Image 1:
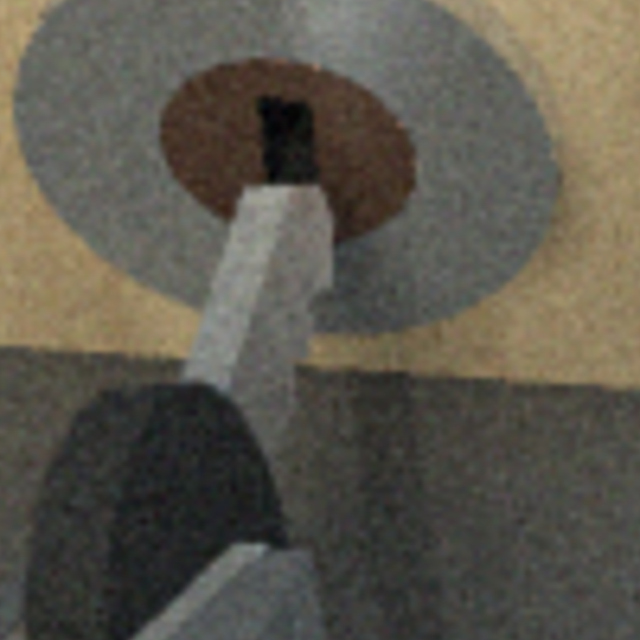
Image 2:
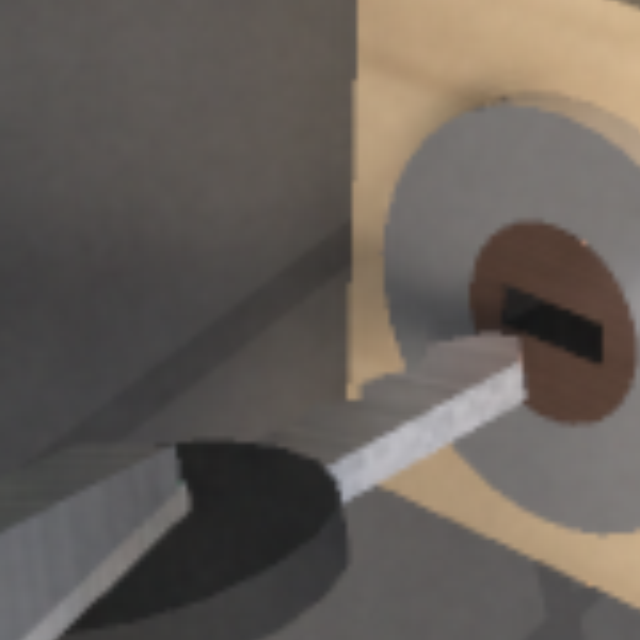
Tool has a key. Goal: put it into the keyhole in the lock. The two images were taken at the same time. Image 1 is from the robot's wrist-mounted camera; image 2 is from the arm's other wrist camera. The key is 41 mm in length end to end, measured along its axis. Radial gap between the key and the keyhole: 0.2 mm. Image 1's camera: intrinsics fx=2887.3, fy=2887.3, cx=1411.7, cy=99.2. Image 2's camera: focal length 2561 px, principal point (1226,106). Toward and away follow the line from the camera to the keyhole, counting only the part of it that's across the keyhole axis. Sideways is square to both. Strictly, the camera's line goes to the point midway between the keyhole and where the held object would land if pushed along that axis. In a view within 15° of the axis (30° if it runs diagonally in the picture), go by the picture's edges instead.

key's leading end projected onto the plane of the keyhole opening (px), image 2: (540,337)
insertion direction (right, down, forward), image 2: [0.46, -0.26, 0.85]
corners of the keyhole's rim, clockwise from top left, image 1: (254,94), (311,99), (323,209), (269,205)

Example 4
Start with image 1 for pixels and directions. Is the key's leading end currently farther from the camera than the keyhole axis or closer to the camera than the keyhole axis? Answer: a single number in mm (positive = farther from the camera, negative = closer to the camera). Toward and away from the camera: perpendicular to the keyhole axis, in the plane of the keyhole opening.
0
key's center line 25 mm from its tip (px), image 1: (195,543)
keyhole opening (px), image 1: (289,153)
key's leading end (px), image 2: (507,353)
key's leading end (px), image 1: (302,203)

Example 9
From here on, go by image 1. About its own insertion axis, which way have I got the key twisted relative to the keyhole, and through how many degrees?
Counterclockwise, through 12 degrees.

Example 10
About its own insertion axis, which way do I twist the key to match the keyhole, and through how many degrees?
Clockwise, through 12 degrees.
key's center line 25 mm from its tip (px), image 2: (196,521)
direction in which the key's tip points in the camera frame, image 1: [-0.08, -0.64, 0.76]
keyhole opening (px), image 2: (552,323)
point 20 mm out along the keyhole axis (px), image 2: (315,440)
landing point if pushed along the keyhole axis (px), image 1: (315,166)
